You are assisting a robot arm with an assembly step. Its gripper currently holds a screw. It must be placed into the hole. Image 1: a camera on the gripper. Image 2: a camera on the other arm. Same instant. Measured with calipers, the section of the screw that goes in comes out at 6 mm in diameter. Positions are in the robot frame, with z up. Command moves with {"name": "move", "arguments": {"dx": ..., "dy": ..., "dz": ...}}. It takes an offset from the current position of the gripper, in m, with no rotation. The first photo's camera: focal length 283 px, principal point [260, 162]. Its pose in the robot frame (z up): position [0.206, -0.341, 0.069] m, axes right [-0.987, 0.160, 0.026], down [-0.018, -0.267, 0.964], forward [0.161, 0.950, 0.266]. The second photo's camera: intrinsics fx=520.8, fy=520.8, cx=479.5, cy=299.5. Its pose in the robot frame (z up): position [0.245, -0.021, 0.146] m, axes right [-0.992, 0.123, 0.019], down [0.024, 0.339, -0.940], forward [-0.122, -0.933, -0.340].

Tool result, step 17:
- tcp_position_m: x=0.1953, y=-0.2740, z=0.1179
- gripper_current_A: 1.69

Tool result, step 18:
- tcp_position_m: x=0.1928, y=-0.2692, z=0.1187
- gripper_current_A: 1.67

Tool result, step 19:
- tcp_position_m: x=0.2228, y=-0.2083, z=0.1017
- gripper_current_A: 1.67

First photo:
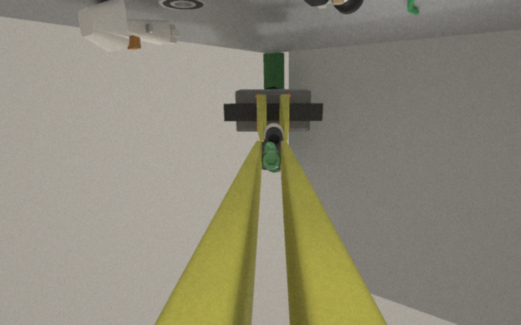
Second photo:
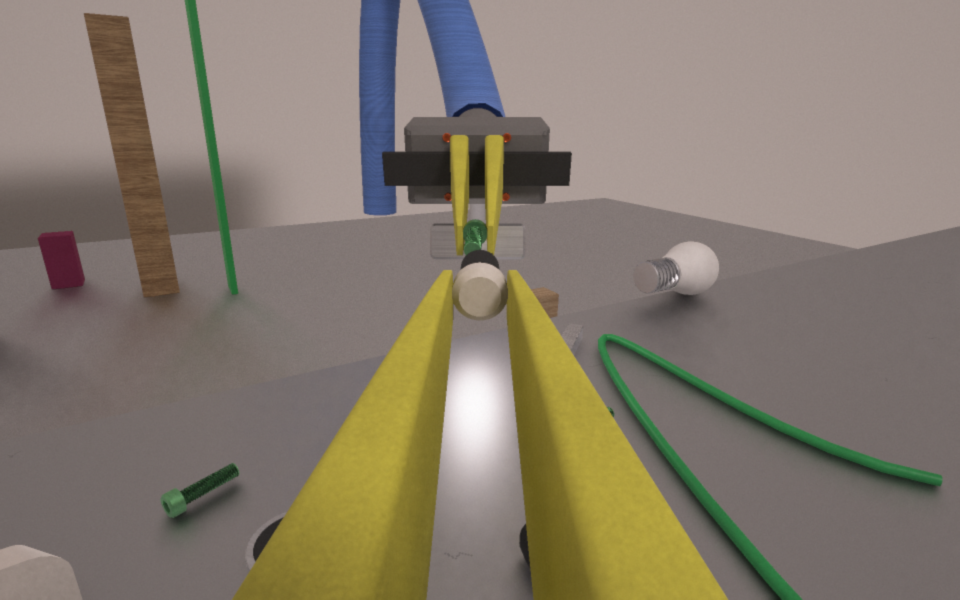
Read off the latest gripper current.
1.67 A

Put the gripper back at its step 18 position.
{"name": "move", "arguments": {"dx": -0.0300, "dy": -0.0609, "dz": 0.0170}}

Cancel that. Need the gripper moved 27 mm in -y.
{"name": "move", "arguments": {"dx": 0.0000, "dy": -0.0270, "dz": 0.0000}}

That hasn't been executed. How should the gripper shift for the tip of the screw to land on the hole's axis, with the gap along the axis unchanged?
{"name": "move", "arguments": {"dx": -0.0025, "dy": 0.0003, "dz": 0.0006}}
